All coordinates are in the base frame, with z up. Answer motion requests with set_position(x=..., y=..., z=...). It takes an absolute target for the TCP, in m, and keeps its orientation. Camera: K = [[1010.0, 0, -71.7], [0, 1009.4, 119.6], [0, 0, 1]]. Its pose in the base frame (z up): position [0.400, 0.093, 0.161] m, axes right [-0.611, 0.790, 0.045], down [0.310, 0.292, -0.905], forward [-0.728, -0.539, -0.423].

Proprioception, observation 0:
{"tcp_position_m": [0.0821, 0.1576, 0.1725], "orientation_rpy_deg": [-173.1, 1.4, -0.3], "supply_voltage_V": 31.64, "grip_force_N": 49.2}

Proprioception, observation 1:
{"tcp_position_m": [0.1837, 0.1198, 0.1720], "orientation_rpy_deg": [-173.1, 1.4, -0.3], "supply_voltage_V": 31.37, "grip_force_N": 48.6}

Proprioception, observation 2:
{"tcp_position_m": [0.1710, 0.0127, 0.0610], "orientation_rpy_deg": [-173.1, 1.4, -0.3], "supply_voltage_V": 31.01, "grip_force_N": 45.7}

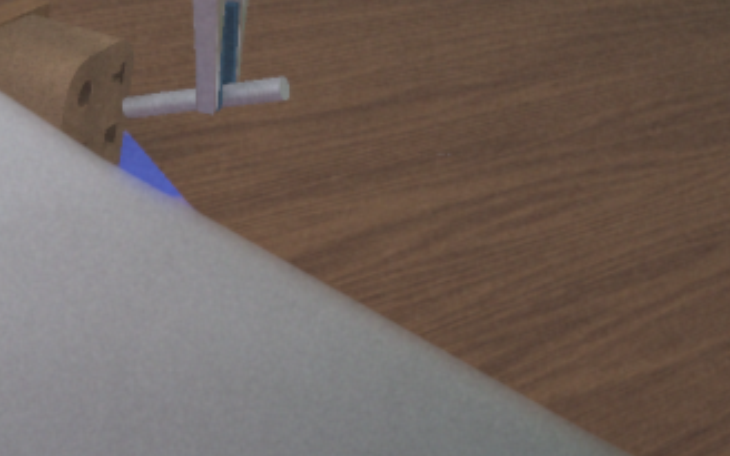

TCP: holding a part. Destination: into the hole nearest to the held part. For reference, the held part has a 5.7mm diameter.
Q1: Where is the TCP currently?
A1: [0.1710, 0.0127, 0.0610]
